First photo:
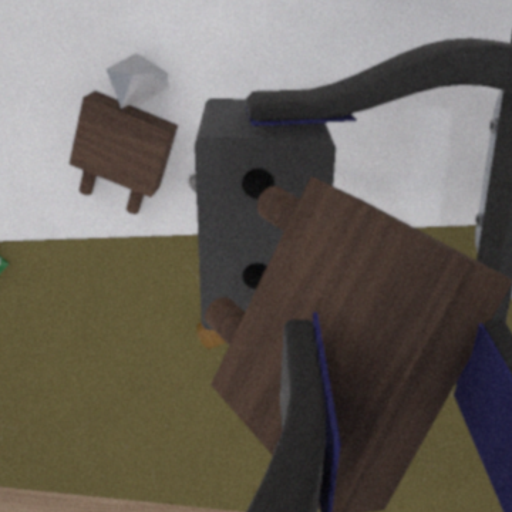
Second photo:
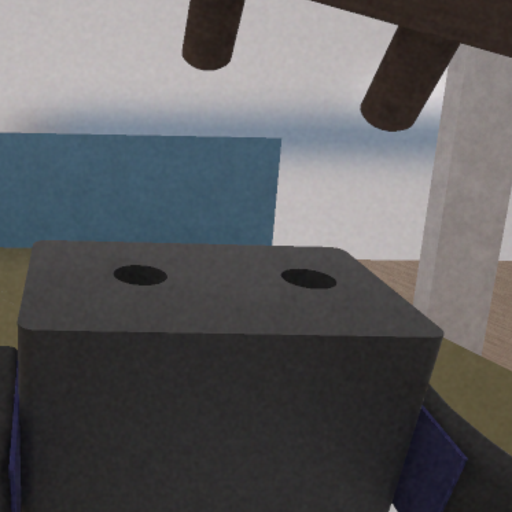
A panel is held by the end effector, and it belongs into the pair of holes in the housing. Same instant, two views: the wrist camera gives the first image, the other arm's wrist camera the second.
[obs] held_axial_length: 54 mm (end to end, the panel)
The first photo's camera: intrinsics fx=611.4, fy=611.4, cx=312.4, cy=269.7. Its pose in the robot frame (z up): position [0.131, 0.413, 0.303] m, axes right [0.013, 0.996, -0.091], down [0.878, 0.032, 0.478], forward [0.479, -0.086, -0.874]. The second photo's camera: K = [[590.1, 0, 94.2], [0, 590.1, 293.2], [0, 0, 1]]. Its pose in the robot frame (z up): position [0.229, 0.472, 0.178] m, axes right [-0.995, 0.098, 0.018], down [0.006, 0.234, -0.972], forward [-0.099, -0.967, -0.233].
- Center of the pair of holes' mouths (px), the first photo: (257, 231)
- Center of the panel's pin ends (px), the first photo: (244, 257)
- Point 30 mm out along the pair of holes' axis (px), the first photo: (259, 289)
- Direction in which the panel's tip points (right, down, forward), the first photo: [-0.60, -0.42, 0.68]
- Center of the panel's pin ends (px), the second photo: (292, 86)
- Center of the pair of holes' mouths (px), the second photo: (224, 276)
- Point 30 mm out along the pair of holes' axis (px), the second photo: (252, 72)
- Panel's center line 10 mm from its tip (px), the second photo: (315, 20)
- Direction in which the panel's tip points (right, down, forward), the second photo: [-0.02, 0.57, 0.82]
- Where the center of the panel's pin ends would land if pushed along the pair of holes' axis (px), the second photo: (262, 269)
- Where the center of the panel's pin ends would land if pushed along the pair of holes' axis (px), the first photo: (244, 207)

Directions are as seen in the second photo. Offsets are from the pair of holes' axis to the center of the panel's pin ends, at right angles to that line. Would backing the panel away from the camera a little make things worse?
Yes

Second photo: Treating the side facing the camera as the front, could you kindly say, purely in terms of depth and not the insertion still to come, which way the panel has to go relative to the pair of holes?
Toward the front

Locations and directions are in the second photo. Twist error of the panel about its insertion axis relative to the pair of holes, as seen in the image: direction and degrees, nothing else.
clockwise 29°

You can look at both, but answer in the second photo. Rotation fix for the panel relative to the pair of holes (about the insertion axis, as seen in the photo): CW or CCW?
CCW

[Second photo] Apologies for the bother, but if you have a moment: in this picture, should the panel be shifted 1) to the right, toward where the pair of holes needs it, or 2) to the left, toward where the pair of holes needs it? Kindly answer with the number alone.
2

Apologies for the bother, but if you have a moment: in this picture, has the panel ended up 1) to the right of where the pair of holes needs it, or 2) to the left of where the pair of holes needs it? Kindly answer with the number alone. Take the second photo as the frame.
1

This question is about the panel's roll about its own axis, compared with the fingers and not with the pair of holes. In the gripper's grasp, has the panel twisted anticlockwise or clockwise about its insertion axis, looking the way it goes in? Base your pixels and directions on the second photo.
Clockwise

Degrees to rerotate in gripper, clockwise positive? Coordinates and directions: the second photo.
-29°

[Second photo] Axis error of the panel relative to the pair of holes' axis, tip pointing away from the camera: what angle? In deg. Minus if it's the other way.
31

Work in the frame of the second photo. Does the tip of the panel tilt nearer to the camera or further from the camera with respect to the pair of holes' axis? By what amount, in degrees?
31° further

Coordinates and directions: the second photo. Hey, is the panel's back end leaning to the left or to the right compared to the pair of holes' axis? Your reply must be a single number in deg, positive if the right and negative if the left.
8

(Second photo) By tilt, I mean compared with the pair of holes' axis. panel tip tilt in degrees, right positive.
-8
